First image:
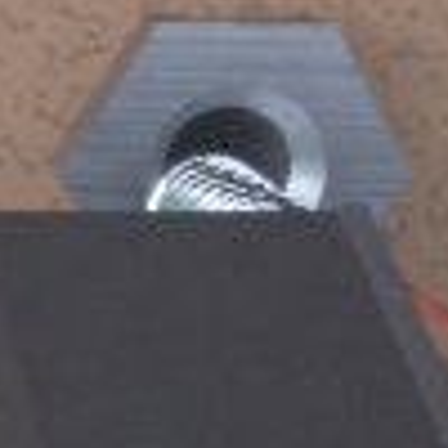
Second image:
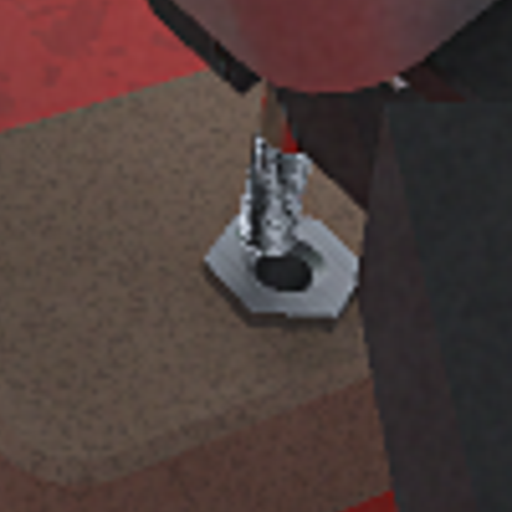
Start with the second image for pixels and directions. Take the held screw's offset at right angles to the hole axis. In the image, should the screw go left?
No

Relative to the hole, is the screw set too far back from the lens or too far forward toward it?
Too far back from the lens, 0.7 mm.

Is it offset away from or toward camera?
Away

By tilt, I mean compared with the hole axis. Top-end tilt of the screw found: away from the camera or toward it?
The top end is tilted 6° toward the camera.
